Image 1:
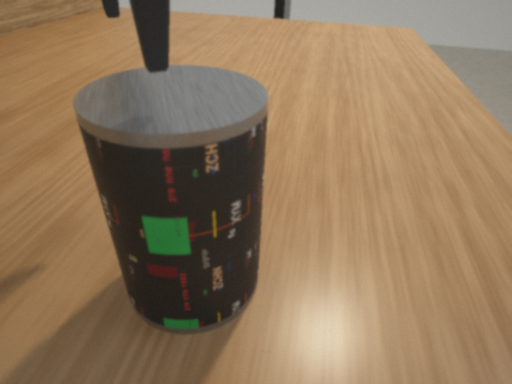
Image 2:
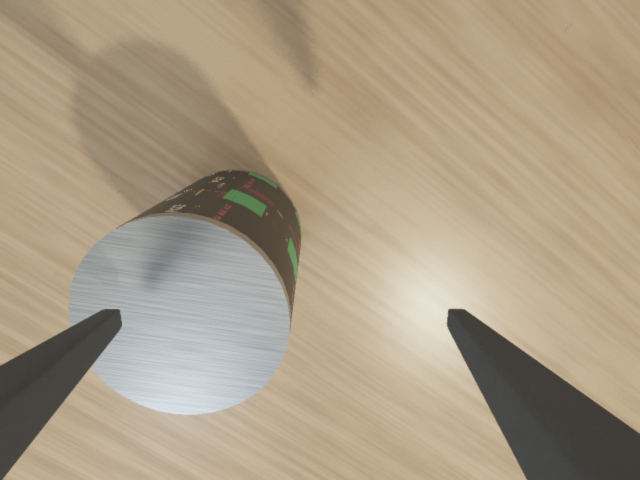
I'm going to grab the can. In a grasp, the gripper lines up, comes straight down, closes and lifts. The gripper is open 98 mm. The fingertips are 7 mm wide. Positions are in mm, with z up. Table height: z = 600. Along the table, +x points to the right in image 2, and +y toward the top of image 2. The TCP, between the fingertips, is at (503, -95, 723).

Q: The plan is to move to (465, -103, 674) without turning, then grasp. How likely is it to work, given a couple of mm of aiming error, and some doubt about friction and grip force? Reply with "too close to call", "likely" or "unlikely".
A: likely

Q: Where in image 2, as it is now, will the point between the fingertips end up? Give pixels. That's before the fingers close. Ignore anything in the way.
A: (202, 280)

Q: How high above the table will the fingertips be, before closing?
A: 74 mm

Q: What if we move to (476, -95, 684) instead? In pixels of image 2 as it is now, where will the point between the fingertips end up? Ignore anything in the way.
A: (224, 270)

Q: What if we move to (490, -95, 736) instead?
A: (234, 338)
